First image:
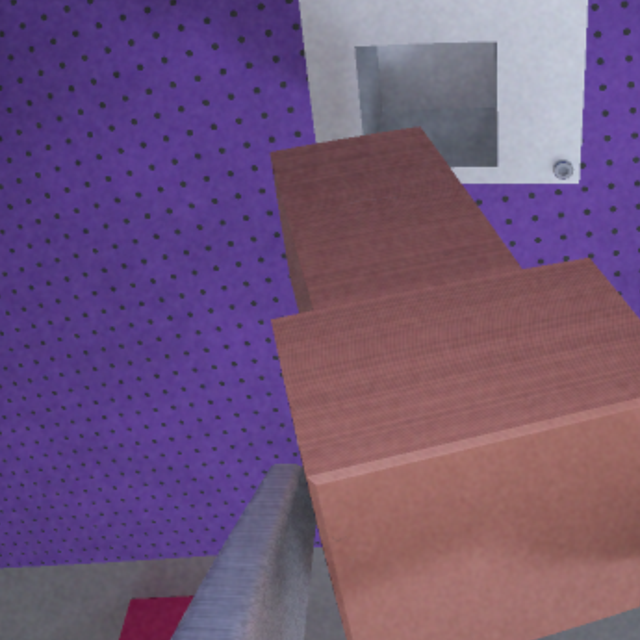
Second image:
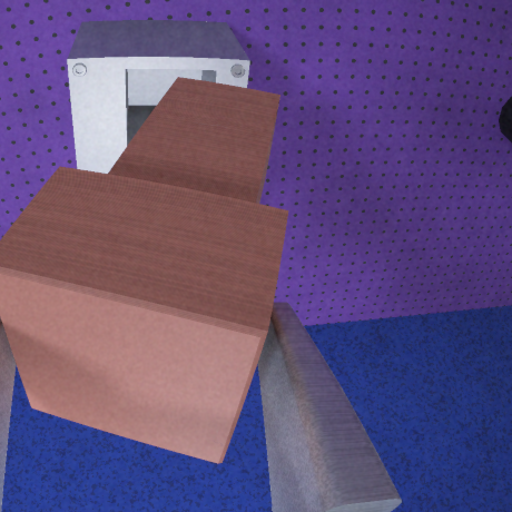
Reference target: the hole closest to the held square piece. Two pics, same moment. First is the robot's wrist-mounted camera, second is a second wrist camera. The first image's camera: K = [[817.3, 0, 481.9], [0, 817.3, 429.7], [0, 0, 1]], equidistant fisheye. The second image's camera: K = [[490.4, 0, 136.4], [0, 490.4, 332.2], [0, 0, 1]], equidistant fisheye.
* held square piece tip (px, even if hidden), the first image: [351, 203]
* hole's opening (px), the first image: [428, 107]
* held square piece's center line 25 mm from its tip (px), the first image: [370, 245]
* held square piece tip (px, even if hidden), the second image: [224, 128]
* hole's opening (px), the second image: [170, 109]
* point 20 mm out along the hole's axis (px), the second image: [172, 126]
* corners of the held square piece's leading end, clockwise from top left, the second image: [181, 78], [277, 95], [263, 175], [177, 158]
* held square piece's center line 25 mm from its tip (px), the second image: [212, 156]
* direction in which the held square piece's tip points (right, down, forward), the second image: [0.31, -0.74, 0.59]
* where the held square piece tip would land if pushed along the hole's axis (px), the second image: [211, 89]
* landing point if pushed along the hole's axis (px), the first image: [368, 141]
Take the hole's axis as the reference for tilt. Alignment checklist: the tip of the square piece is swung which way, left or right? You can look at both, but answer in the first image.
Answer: left
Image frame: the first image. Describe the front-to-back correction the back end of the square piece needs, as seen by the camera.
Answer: Leaning away from the camera
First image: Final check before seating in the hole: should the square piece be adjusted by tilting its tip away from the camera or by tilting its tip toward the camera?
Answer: It should be adjusted by tilting its tip 5.2° toward the camera.
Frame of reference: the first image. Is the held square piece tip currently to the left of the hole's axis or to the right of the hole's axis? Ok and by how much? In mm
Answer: 16.3 mm left
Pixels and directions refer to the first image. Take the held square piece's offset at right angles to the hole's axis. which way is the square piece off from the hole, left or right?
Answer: left
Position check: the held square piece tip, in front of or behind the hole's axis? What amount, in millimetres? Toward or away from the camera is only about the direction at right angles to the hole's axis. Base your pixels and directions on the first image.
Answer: 15.8 mm behind
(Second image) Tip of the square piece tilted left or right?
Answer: Right
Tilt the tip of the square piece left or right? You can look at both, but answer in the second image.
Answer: Left
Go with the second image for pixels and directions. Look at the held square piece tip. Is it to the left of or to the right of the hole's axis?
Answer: right
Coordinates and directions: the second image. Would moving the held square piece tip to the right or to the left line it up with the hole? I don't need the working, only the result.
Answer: left
